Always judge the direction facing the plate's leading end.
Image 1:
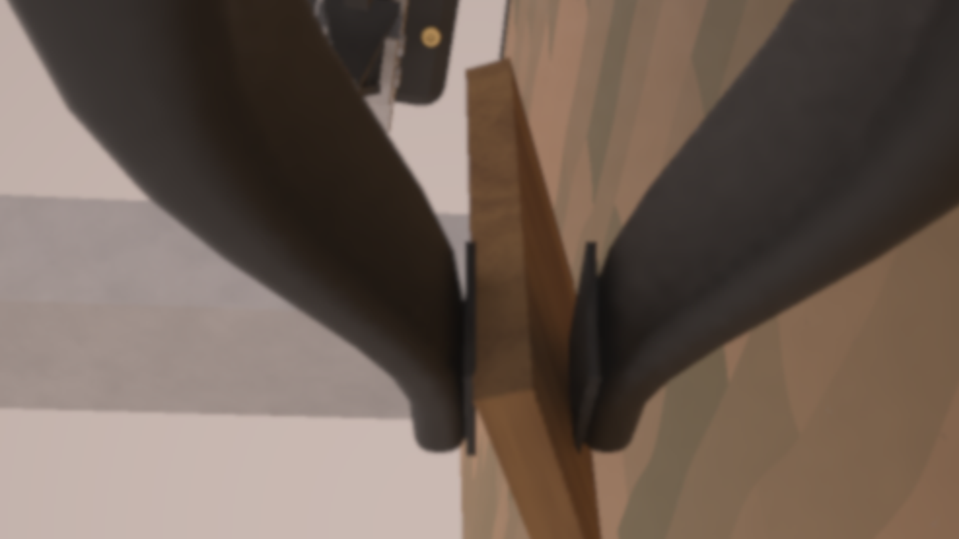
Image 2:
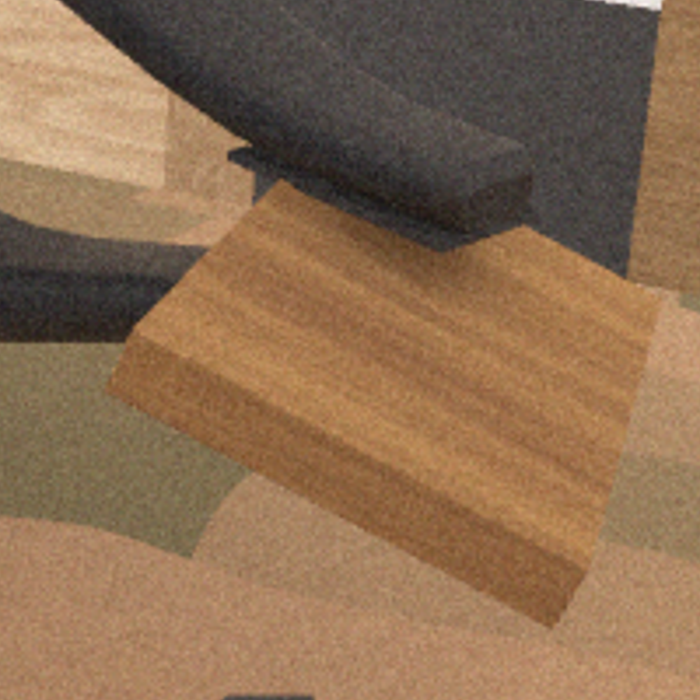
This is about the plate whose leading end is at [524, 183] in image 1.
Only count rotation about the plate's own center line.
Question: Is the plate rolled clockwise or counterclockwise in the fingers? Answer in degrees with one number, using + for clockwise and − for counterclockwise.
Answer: 16

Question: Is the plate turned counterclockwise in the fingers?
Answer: No

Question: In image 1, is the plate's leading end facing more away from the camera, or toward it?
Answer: Away
